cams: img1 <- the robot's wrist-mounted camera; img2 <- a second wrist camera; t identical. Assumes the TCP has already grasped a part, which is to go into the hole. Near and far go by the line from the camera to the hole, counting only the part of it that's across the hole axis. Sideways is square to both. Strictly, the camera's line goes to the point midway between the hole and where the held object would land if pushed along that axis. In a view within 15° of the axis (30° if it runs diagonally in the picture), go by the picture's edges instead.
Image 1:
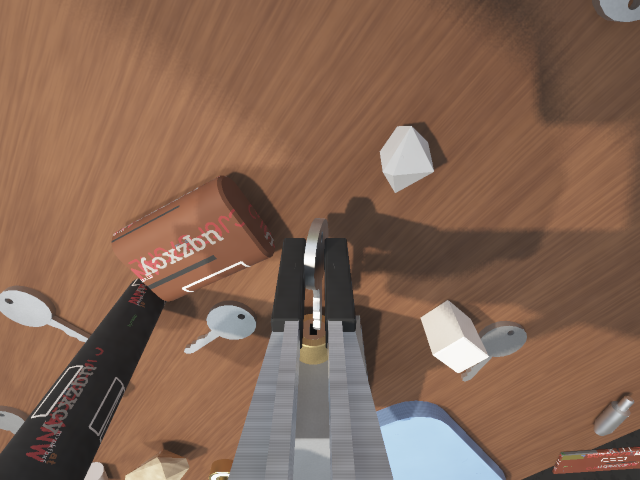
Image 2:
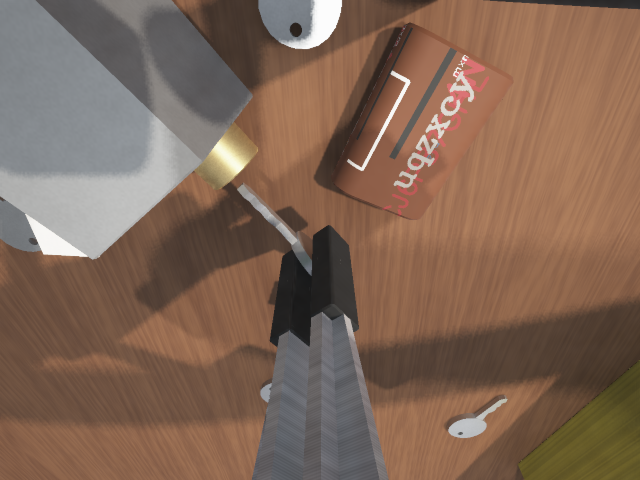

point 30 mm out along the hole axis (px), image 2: (297, 230)
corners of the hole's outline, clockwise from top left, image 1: (309, 323), (316, 323), (316, 334), (309, 334)

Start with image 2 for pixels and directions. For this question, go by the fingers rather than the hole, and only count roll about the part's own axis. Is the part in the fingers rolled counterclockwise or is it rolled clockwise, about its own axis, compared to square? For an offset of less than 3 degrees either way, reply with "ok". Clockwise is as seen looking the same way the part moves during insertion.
clockwise
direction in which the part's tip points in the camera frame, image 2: [-0.63, -0.65, -0.43]
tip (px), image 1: (317, 327)
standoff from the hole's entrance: 4.2 mm
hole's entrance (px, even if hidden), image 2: (236, 169)
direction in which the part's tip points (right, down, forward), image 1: [0.00, 0.83, 0.55]
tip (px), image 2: (240, 185)
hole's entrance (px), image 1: (313, 329)

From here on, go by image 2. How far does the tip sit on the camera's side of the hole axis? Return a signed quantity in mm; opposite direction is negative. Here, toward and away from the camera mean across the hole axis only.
2.0
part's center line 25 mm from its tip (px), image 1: (317, 283)
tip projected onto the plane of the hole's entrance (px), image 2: (230, 176)

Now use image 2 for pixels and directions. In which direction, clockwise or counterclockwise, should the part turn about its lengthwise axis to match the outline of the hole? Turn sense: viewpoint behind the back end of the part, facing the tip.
counterclockwise
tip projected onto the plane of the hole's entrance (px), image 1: (317, 334)
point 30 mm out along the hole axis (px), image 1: (312, 276)

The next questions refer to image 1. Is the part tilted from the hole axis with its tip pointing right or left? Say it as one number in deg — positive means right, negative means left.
0
